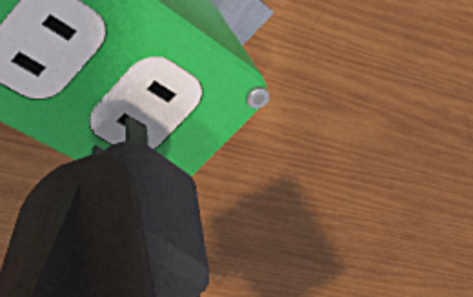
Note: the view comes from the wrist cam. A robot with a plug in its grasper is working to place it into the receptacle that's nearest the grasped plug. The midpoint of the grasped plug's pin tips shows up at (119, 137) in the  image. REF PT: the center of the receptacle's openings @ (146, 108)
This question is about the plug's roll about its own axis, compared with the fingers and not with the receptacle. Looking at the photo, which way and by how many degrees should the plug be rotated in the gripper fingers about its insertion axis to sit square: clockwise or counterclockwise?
clockwise, 23.6°
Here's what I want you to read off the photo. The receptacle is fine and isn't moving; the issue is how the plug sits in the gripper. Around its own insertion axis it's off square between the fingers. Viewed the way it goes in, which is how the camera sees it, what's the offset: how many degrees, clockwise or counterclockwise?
23.6 degrees counterclockwise
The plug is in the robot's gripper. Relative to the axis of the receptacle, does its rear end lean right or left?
left
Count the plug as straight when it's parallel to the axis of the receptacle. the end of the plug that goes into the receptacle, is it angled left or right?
right
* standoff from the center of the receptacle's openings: 9.9 mm
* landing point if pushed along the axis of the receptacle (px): (113, 113)
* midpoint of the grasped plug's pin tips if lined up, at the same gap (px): (154, 130)
